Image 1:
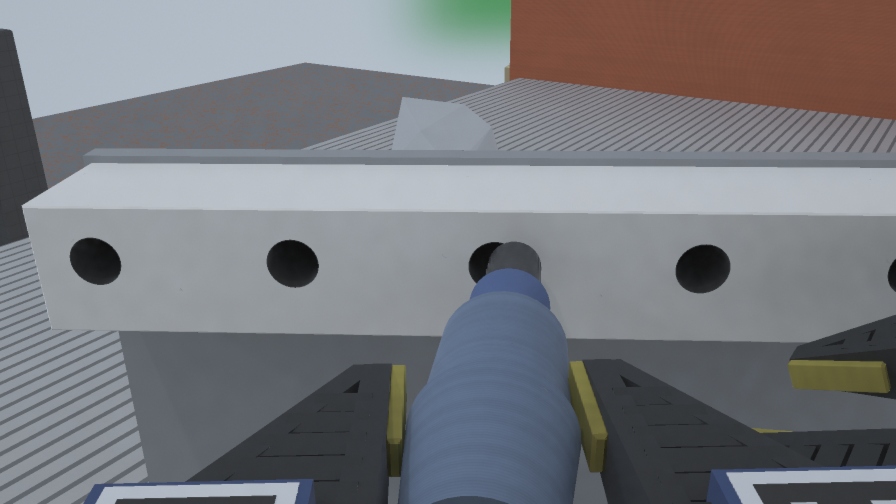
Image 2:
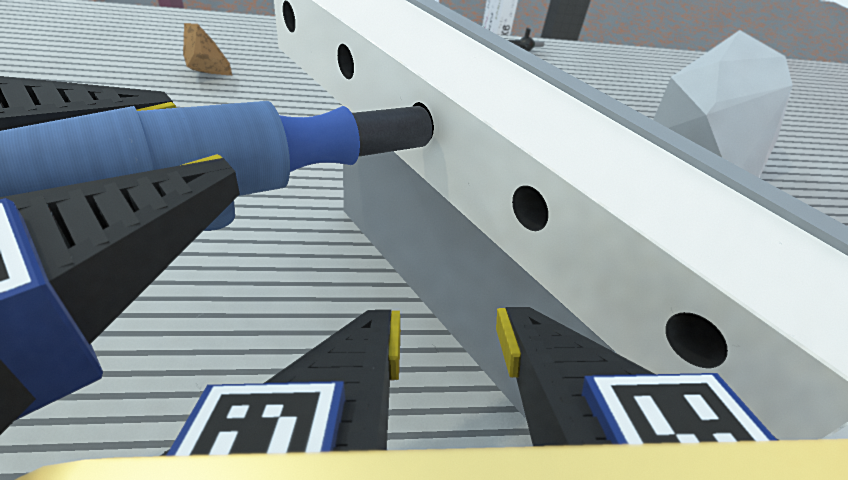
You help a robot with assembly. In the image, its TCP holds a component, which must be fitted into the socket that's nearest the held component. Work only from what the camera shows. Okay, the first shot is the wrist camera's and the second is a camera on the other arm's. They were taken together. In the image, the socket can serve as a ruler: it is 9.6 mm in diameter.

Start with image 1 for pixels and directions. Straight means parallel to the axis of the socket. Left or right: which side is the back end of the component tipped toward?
Left
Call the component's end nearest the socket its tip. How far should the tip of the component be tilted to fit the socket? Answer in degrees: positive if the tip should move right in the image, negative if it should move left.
-3.9°
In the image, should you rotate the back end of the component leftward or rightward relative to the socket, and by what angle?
Rightward, 3.9°
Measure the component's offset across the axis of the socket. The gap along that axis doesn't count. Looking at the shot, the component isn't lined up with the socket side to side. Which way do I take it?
Left
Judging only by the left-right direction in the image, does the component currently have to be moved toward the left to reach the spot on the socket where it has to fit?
Yes
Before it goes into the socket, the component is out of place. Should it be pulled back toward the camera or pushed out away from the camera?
Pushed out
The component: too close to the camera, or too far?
Too close
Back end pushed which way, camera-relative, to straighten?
Away from the camera.
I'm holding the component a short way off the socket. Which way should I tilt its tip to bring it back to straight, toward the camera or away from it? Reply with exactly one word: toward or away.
toward
